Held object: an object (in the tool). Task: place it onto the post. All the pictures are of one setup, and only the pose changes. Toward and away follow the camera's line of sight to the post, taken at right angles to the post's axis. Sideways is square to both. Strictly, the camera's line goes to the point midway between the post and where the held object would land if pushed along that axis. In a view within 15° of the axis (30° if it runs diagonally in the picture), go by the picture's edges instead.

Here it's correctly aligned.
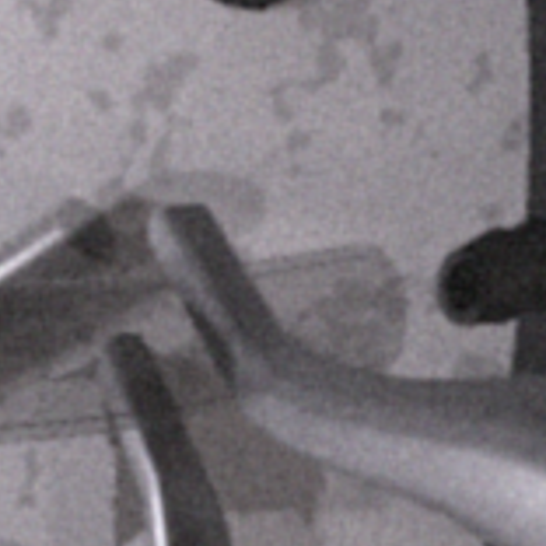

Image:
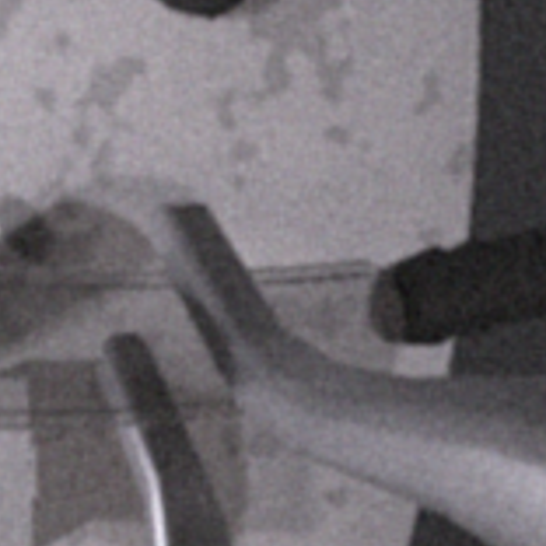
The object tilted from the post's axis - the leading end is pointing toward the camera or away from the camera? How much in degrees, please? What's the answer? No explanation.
Toward, 2°
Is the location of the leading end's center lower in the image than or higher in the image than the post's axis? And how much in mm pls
Lower, 2 mm
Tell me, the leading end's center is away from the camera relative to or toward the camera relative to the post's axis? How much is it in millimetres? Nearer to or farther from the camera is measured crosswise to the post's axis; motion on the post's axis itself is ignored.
Toward, 2 mm
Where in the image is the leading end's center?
(359,329)
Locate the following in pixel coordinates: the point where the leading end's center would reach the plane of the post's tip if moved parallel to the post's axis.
(404,321)

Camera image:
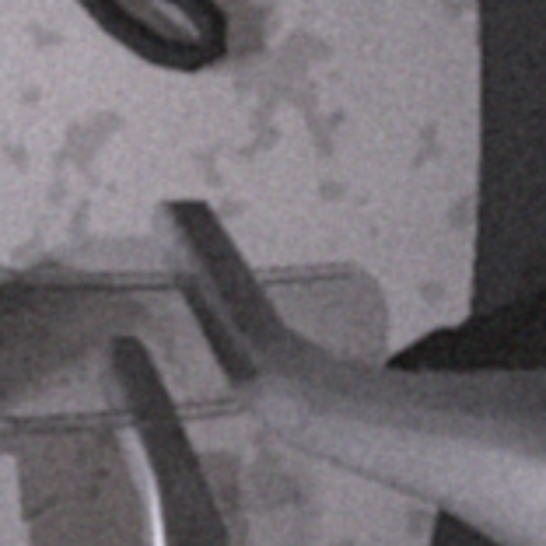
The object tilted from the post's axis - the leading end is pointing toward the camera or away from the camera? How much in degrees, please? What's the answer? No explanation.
Away, 10°
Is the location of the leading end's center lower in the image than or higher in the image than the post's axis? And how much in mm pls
Higher, 9 mm
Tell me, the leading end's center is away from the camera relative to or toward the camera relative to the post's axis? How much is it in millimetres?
Away, 5 mm
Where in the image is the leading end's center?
(337,329)
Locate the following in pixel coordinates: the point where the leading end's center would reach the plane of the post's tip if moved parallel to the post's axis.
(358,323)

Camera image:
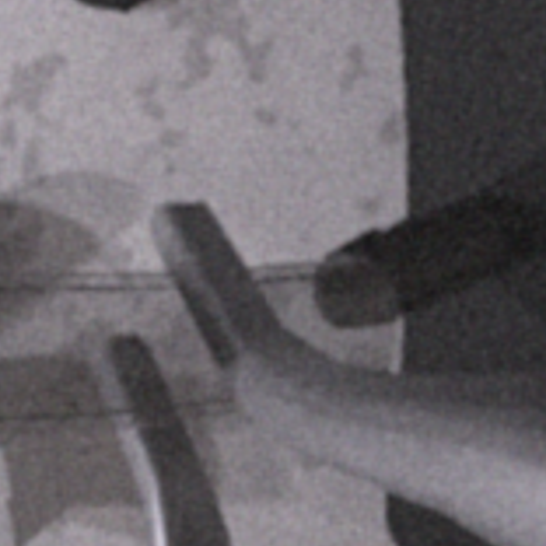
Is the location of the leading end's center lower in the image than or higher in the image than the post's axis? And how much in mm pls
Lower, 4 mm
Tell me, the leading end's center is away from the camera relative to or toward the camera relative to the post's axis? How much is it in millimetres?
Toward, 3 mm
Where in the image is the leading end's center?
(352,324)
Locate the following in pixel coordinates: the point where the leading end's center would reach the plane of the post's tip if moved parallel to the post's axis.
(365,320)

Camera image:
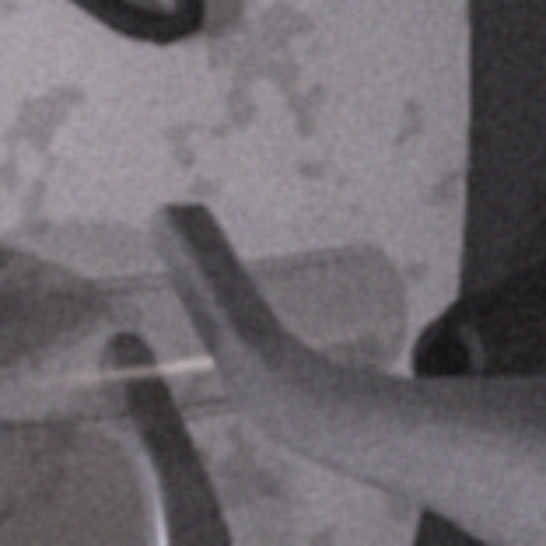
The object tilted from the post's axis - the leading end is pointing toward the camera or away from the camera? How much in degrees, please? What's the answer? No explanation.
Toward, 15°
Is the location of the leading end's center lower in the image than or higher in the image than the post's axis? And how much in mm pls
Higher, 8 mm
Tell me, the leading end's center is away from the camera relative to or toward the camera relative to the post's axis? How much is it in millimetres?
Away, 5 mm
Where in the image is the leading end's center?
(364,311)
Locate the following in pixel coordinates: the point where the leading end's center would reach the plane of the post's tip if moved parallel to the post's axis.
(385,304)

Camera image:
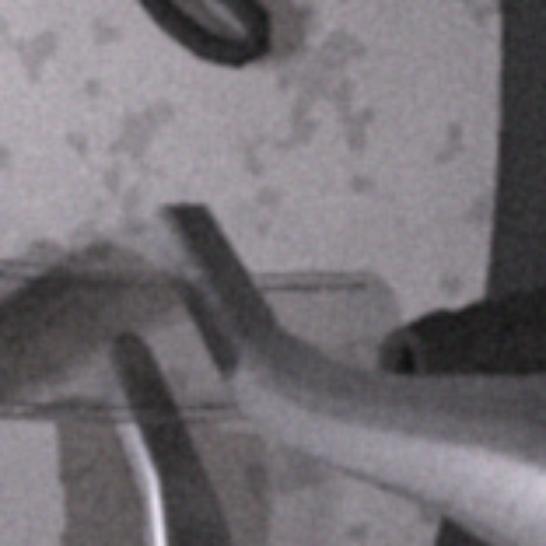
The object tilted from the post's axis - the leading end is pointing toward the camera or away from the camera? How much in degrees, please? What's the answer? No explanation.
Toward, 1°
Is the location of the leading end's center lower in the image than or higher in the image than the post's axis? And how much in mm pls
Higher, 3 mm
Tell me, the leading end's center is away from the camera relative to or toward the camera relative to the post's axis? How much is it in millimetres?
Toward, 6 mm
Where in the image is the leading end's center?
(360,341)
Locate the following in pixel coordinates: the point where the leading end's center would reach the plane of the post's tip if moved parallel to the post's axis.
(433,327)

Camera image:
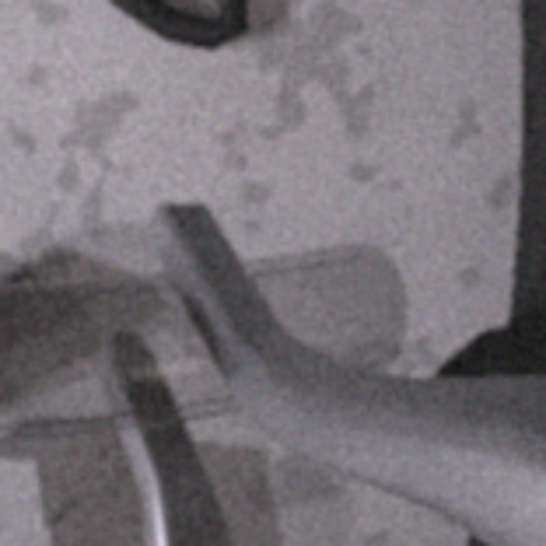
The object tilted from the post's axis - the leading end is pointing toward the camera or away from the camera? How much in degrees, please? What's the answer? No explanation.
Toward, 4°
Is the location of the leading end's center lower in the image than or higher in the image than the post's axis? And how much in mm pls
Higher, 12 mm
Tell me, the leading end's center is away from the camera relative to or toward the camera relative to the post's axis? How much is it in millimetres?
Away, 6 mm
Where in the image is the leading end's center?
(364,311)
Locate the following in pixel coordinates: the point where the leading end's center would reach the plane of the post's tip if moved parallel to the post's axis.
(386,304)

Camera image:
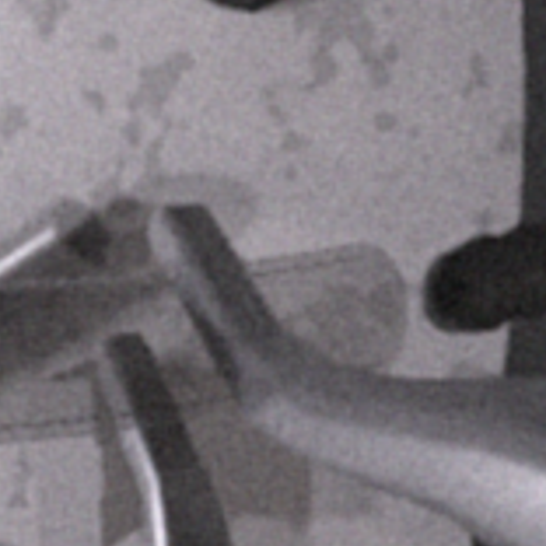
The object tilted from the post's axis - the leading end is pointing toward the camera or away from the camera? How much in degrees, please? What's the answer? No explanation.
Away, 1°
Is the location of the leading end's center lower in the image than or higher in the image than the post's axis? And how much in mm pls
0 mm
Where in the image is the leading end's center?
(364,311)
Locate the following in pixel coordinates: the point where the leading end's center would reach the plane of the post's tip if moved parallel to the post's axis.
(447,292)
